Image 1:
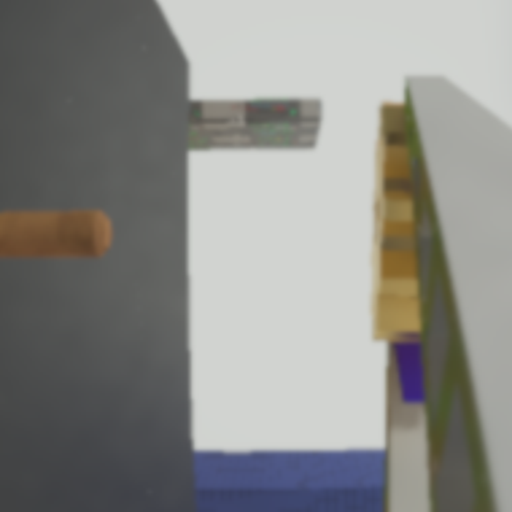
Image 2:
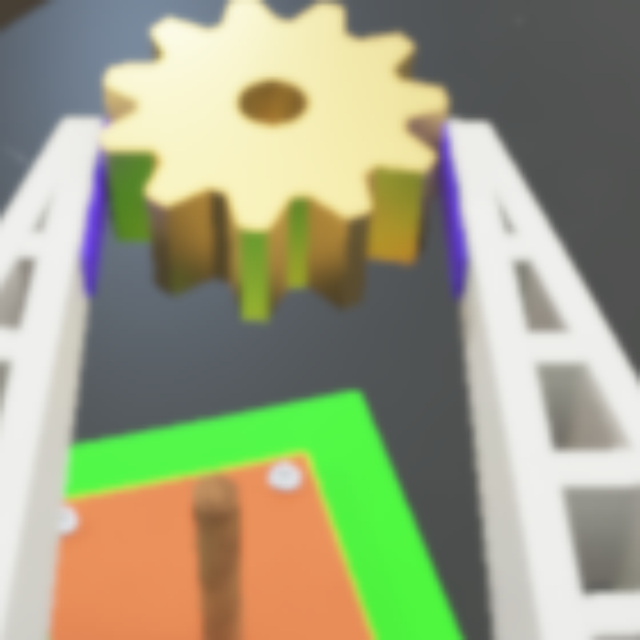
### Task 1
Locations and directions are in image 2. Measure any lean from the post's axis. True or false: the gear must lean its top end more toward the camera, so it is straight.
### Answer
False
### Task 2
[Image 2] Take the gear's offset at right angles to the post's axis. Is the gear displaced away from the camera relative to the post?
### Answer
Yes
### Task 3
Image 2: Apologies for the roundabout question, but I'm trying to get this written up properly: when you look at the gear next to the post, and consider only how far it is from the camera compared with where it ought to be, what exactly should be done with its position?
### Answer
Move it closer to the camera
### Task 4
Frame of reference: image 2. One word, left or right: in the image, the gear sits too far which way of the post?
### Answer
right
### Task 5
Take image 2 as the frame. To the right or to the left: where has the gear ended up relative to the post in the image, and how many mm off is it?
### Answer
To the right, 8 mm
